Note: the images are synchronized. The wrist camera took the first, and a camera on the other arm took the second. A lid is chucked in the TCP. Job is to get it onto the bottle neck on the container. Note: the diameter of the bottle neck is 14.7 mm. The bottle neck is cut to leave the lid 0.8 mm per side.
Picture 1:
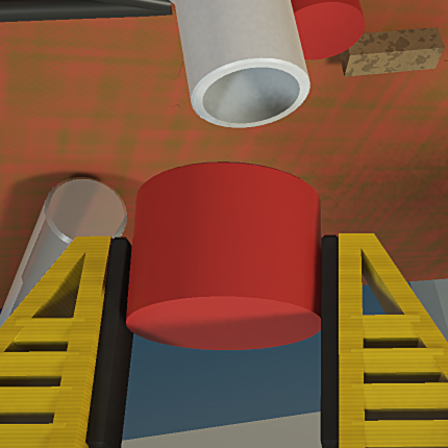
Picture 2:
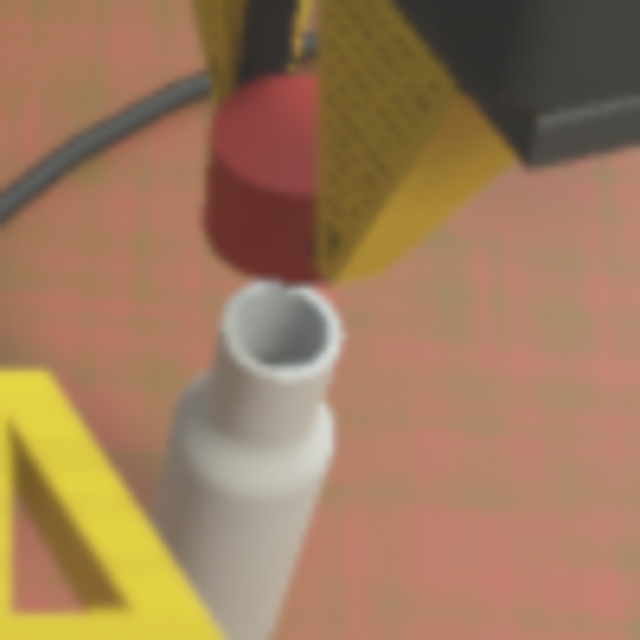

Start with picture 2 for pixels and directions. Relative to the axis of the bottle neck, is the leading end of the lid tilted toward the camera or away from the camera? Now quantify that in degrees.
9 degrees toward
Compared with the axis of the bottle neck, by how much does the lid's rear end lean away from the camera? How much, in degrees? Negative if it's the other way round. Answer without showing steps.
9
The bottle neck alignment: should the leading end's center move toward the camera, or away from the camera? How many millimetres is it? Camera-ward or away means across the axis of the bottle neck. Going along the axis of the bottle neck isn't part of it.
4 mm toward
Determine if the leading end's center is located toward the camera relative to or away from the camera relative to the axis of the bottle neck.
away
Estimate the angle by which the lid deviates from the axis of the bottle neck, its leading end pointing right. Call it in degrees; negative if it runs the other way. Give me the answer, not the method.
6
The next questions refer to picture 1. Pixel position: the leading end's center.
[229, 202]
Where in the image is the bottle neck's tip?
[251, 96]
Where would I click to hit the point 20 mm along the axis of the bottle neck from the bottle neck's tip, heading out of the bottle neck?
[281, 244]
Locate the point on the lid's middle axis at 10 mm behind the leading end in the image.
[227, 285]
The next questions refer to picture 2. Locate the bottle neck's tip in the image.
[281, 328]
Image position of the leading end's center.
[289, 227]
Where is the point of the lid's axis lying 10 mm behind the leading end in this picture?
[297, 164]
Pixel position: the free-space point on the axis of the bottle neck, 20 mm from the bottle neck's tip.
[309, 229]
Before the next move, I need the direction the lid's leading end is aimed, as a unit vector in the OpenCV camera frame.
[0.00, 0.71, 0.71]
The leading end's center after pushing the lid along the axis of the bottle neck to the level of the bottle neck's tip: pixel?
[271, 296]
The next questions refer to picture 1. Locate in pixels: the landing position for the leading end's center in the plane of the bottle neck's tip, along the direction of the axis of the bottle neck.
[211, 101]
